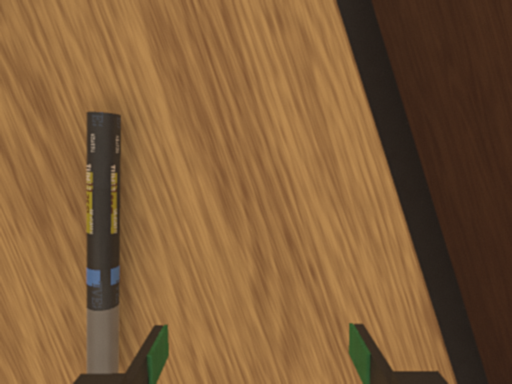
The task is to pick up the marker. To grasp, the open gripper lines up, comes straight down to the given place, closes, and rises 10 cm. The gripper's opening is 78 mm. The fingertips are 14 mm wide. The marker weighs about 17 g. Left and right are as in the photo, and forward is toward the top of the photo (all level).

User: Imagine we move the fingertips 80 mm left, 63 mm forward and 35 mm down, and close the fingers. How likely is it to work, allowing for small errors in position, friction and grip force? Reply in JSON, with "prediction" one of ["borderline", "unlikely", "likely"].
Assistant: {"prediction": "likely"}
